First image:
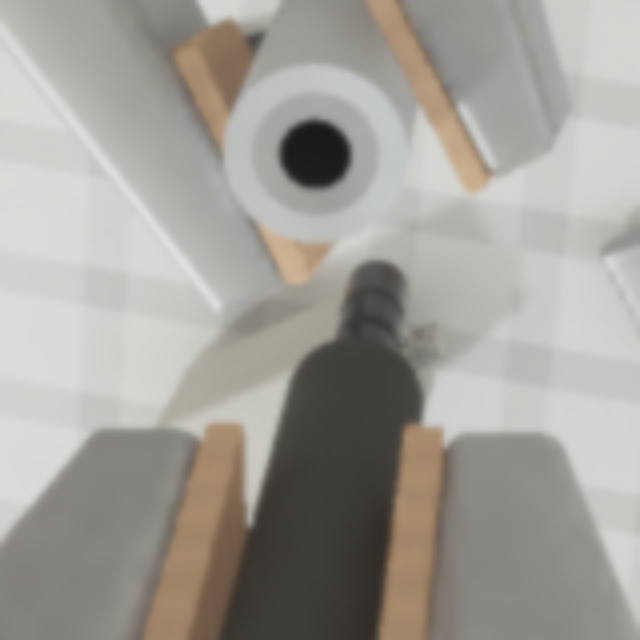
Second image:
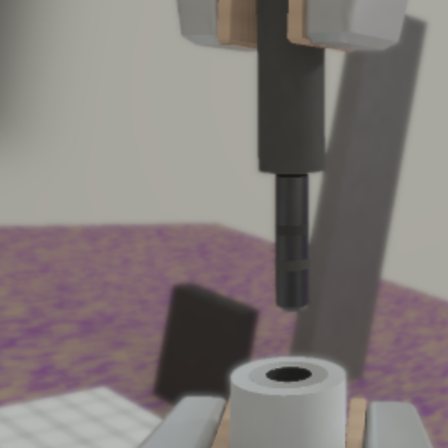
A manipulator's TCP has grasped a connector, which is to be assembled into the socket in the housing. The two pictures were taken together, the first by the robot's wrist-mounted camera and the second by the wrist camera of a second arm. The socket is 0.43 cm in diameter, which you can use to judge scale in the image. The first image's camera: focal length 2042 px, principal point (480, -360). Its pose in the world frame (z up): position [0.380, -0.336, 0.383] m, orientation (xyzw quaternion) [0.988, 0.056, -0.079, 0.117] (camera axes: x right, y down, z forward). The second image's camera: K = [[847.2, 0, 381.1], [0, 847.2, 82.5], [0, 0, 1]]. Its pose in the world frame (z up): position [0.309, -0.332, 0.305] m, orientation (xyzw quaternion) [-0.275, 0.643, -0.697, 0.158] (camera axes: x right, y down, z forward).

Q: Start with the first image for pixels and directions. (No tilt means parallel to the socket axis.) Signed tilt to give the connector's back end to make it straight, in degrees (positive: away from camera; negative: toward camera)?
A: +2°

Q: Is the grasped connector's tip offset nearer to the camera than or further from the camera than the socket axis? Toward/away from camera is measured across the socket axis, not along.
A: further

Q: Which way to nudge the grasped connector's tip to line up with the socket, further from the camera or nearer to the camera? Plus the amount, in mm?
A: nearer, 4.8 mm
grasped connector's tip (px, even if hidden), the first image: (378, 286)
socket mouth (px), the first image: (315, 154)
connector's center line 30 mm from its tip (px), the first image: (318, 587)
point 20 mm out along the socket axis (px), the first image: (268, 313)
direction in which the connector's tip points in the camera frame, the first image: [0.03, -0.10, 0.99]
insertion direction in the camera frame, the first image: [0.03, -0.13, 0.99]
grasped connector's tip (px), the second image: (292, 308)
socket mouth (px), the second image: (288, 374)
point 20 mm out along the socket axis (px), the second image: (292, 158)
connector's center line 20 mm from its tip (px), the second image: (291, 110)
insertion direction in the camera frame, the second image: [-0.02, 1.00, -0.01]
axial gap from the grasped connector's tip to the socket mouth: 4.3 mm
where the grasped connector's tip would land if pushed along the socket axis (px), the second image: (291, 351)
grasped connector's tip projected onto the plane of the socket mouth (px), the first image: (384, 252)

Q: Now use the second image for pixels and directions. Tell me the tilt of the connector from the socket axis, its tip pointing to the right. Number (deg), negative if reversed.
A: 1

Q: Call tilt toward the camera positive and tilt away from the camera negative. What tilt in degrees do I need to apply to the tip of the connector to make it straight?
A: +2°

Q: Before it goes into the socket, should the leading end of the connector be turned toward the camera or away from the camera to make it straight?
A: toward
